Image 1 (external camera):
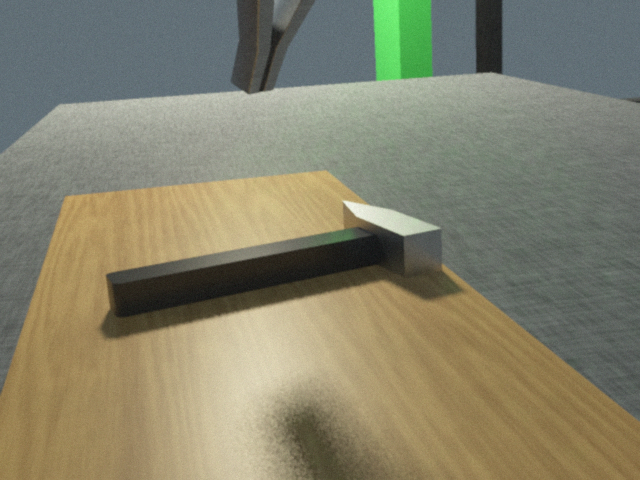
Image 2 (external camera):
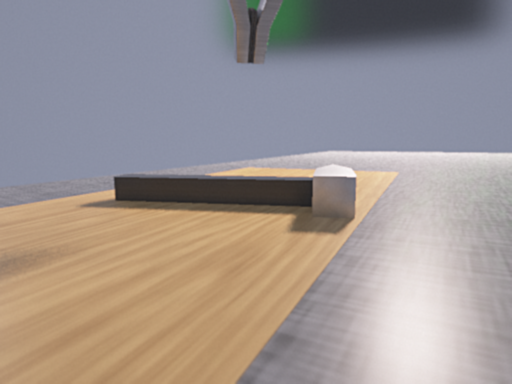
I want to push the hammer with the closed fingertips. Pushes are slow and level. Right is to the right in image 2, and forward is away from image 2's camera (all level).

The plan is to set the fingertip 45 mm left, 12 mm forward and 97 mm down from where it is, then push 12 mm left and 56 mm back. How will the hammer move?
It slides, and turns counterclockwise by about 25° (seen from above).
